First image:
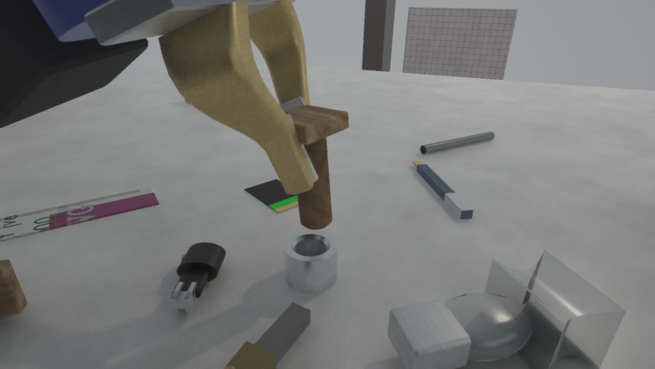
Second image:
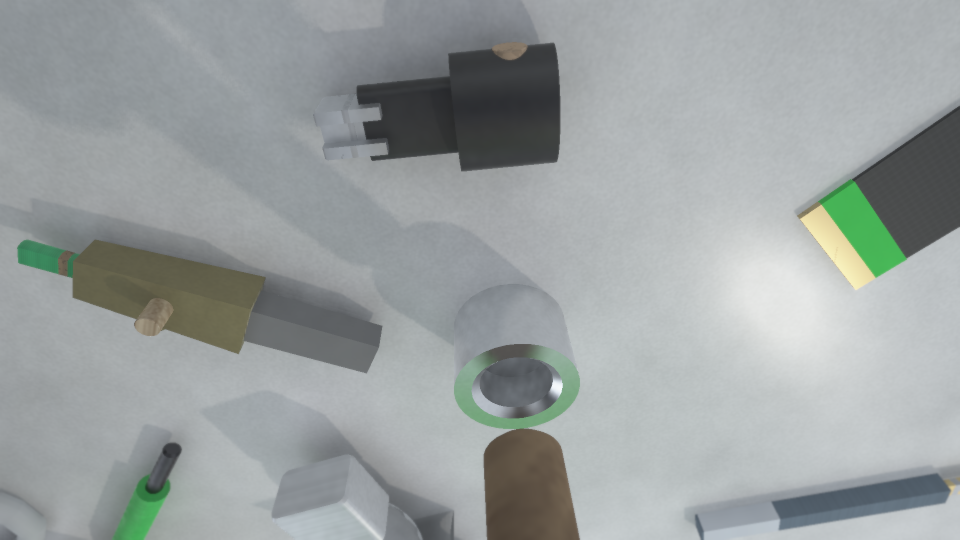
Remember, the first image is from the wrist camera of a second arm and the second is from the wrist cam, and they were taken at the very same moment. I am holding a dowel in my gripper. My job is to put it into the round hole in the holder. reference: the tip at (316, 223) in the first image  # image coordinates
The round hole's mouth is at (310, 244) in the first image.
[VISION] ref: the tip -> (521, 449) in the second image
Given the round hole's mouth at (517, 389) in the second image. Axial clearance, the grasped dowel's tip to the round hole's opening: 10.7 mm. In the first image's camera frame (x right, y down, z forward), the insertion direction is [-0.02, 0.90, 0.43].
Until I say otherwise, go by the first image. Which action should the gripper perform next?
Swing the dowel's back end 5° to the right, pivoting on its tip. Move the dowel 2.4 mm to the left. Then slide it straight in.
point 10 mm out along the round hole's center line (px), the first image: (310, 224)
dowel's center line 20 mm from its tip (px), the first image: (312, 178)
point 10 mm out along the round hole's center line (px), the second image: (523, 436)
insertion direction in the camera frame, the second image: [-0.04, -0.59, 0.81]
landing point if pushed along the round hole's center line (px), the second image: (515, 398)
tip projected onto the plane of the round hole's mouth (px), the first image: (316, 245)
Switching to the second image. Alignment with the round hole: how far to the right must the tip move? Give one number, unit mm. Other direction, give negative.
0.4
